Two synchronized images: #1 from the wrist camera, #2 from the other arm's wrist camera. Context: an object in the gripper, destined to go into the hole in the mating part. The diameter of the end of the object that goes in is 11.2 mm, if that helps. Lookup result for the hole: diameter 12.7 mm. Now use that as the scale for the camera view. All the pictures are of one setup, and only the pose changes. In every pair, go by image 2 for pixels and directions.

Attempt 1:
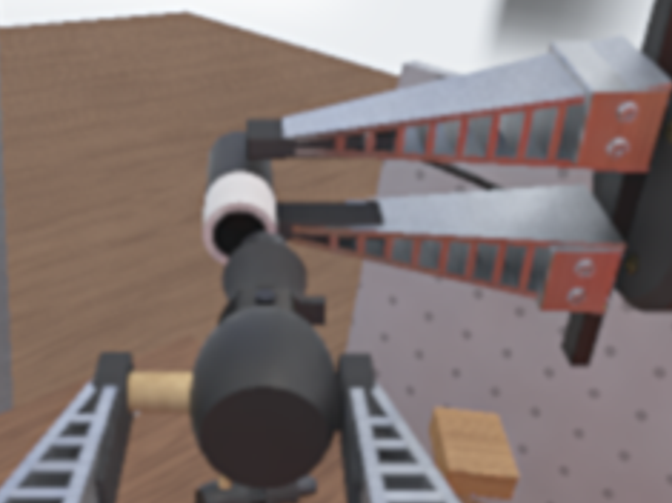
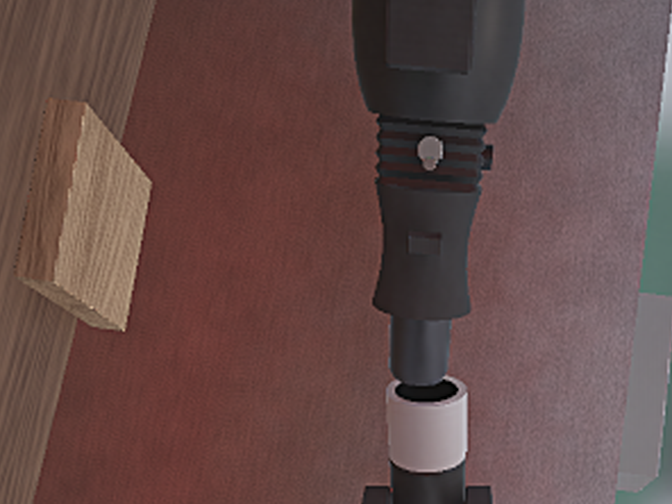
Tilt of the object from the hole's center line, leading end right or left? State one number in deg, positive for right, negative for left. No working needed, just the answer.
-5

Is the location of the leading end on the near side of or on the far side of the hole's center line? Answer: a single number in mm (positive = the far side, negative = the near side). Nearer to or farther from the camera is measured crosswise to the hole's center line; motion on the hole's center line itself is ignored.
-5.4

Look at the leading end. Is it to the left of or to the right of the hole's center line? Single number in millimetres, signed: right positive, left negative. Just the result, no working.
-1.6
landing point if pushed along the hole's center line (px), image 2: (418, 401)

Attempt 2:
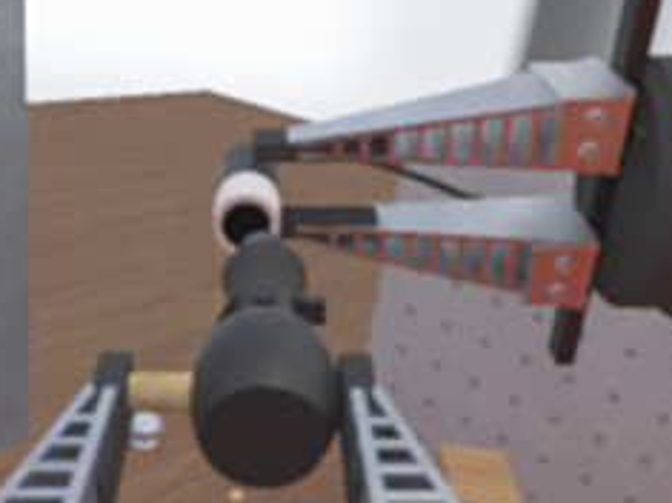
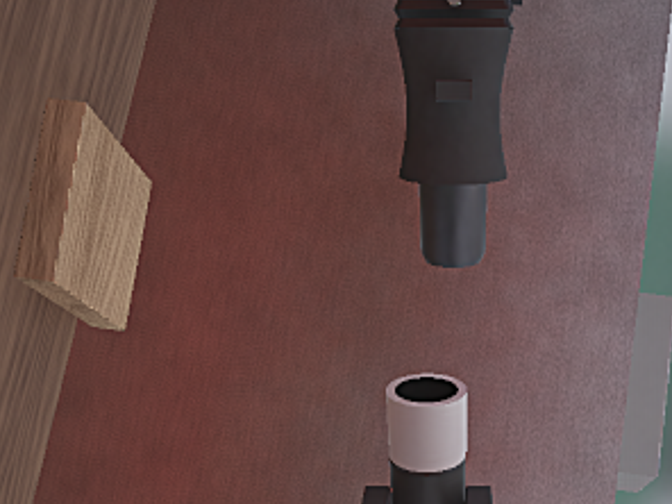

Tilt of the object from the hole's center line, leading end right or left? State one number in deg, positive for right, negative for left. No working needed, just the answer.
0

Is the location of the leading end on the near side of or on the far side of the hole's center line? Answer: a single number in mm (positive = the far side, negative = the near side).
-4.6

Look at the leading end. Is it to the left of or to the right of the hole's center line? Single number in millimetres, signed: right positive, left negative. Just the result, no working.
5.1
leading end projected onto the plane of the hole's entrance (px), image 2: (452, 399)

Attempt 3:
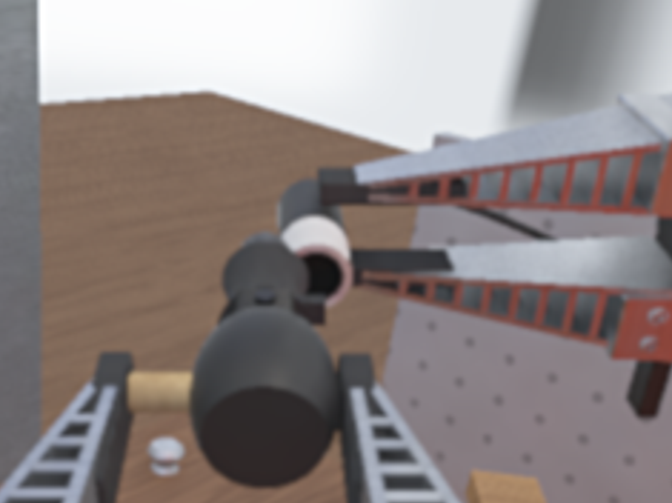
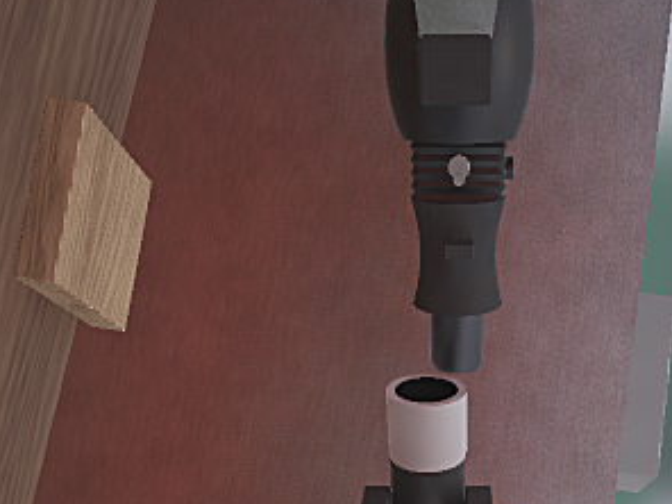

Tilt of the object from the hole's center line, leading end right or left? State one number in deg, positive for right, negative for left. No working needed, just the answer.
0

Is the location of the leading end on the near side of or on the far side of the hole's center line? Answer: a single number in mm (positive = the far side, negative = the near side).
11.3

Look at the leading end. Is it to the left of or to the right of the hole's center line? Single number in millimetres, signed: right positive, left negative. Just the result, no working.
6.4
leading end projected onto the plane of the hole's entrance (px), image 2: (457, 367)

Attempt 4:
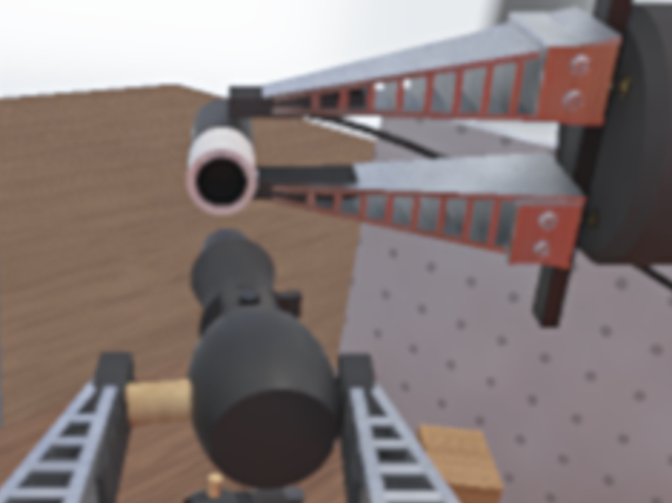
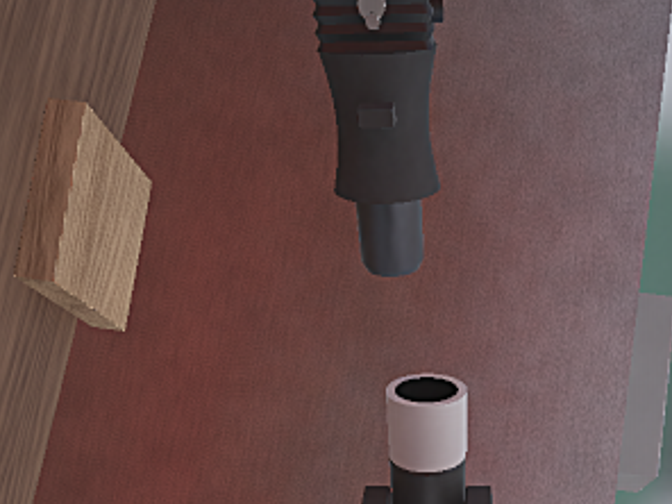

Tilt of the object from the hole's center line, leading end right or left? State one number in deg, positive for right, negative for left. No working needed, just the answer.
1

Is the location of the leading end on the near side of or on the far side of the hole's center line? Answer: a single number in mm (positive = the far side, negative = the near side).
-0.6

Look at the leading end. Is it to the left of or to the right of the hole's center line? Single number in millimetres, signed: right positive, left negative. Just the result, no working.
-5.6
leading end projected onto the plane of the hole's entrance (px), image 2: (398, 391)
